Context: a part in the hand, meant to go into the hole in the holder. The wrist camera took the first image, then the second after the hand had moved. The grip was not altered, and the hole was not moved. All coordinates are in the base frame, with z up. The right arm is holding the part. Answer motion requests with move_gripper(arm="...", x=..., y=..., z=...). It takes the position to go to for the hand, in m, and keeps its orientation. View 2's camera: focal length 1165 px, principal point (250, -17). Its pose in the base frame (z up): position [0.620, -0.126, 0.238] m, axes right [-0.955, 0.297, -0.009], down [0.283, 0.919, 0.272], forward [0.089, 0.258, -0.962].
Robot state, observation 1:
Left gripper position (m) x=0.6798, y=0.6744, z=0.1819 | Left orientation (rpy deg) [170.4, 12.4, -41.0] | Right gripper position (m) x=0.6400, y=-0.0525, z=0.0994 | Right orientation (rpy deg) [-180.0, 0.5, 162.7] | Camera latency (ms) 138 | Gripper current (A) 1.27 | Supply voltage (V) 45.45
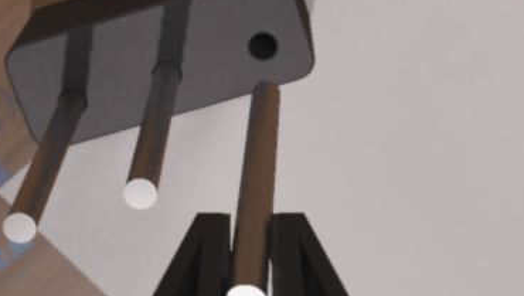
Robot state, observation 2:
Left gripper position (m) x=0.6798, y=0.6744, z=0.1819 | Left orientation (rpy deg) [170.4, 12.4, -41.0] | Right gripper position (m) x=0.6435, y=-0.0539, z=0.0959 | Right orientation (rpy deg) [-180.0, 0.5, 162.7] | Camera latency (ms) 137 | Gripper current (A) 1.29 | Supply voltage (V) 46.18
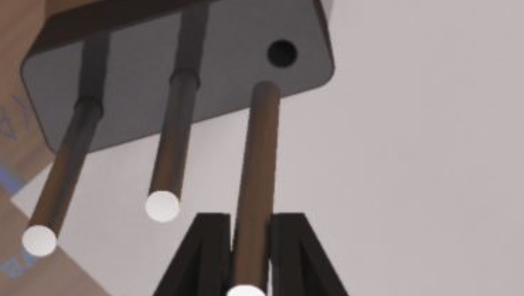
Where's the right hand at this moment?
x=0.6435, y=-0.0539, z=0.0959

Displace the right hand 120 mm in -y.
move_gripper(arm="right", x=0.6435, y=-0.1739, z=0.0959)

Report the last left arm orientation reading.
[170.4, 12.4, -41.0]

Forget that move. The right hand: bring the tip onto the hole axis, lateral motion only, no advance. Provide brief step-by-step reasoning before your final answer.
Now at x=0.6435, y=-0.0539, z=0.0959
Move by x=-0.0030, y=0.0010, z=0.0000
x: 0.6435 - 0.0030 = 0.6405
y: -0.0539 + 0.0010 = -0.0529
z: 0.0959 + 0.0000 = 0.0959
So: move_gripper(arm="right", x=0.6405, y=-0.0529, z=0.0959)
